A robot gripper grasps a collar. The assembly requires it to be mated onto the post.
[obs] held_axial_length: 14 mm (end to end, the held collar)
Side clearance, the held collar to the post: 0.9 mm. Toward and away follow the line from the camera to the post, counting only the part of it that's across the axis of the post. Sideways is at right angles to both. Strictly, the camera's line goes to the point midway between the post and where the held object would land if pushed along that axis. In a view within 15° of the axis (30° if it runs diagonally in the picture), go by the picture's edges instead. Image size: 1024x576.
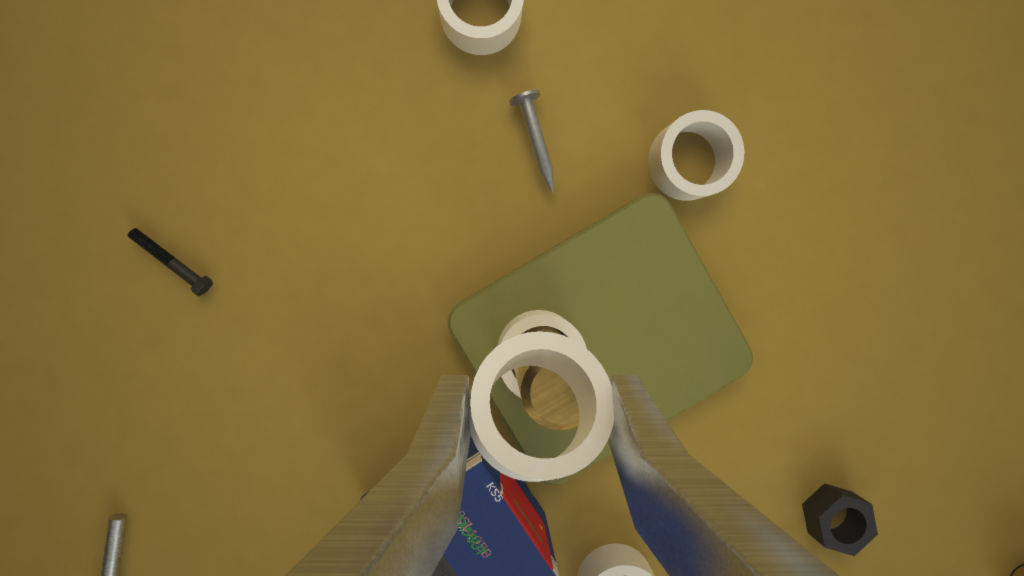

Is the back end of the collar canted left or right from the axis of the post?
right

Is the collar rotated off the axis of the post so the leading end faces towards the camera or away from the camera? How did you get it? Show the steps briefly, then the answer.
Leading end at (532, 412)
10 mm back along its center line: (540, 405)
If it were straight, that would be at (536, 427)
The difference has a component of 18.1 px towards the camera
At about 5.12 px/mm, that's 18.1 / 5.12 = 3.5 mm
Its back end leans asin(3.5 / 10) = 20° that way, so its leading end points away from the camera
=> away

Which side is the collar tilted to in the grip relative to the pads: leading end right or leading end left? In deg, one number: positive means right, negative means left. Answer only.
-7
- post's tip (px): (561, 392)
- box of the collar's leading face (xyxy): [468, 350, 595, 481]
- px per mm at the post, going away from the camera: 4.4
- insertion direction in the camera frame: [-0.05, -0.05, 1.00]
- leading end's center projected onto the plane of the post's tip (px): (529, 403)
